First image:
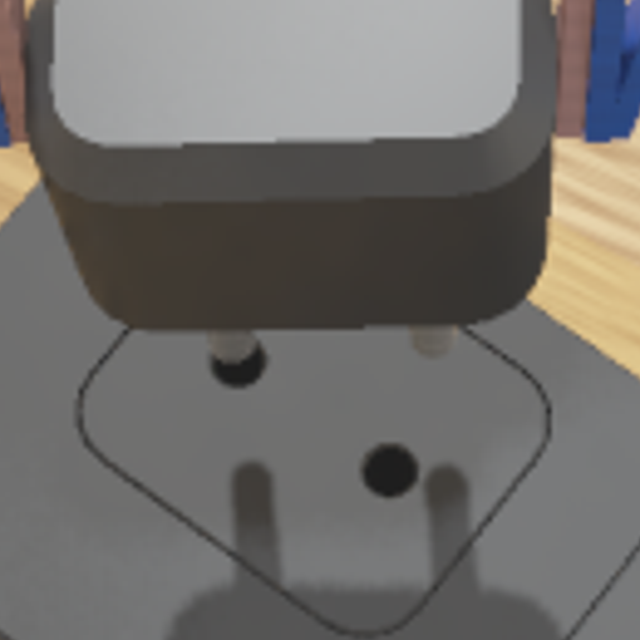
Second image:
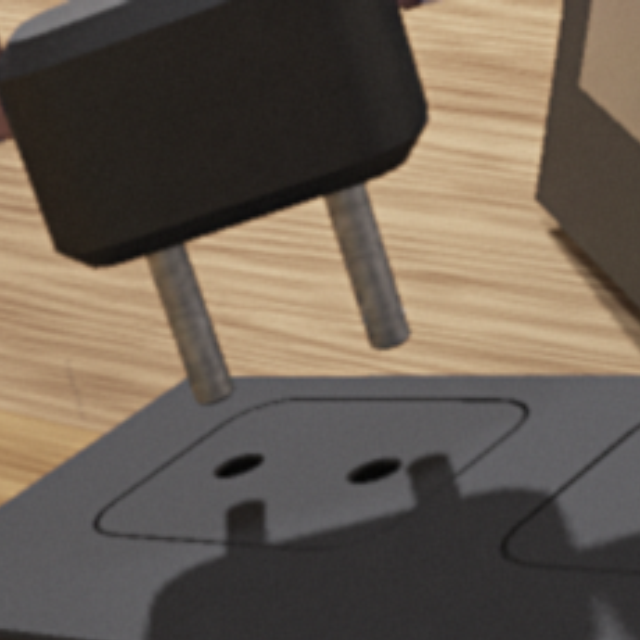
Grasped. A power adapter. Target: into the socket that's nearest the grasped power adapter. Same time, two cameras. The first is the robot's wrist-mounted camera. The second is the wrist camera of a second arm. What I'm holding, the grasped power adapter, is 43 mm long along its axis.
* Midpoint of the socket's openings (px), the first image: [313, 415]
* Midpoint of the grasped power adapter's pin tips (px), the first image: [333, 341]
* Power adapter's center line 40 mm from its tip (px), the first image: [288, 64]
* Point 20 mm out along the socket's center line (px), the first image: [299, 314]
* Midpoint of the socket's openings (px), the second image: [304, 468]
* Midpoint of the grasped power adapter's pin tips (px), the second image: [303, 371]
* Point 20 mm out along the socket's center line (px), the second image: [250, 292]
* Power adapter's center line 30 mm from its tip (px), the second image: [212, 96]
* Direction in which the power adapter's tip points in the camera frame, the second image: [0.36, 0.85, 0.39]
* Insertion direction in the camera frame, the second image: [0.34, 0.84, 0.42]
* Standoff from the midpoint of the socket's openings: 9 mm
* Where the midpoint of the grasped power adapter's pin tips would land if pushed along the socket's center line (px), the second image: [327, 451]
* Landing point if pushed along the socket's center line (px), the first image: [337, 387]
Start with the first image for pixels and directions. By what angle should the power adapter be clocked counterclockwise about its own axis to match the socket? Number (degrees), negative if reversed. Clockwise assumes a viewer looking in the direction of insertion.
-37
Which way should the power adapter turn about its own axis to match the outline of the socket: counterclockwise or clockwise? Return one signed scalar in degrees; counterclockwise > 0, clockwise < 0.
-37
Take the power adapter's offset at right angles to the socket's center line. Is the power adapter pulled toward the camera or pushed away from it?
pushed
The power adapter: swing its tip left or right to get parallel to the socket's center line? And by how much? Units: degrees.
Left, 1 degree
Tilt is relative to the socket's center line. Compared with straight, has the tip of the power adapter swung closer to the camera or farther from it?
closer
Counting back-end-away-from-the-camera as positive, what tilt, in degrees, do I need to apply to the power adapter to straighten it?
-2 degrees
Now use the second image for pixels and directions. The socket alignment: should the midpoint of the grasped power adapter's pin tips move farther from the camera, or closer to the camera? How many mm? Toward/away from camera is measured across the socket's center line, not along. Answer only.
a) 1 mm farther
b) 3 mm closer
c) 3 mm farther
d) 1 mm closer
b
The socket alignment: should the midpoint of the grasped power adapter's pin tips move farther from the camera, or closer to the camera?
Closer
